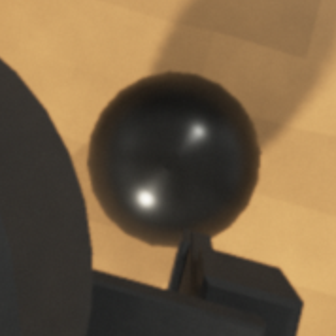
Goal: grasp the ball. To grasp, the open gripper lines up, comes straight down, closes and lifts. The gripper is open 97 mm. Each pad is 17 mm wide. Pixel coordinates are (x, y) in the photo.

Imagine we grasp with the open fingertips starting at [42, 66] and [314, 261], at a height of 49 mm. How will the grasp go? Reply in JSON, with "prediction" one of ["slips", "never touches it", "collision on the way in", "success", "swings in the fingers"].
{"prediction": "slips"}
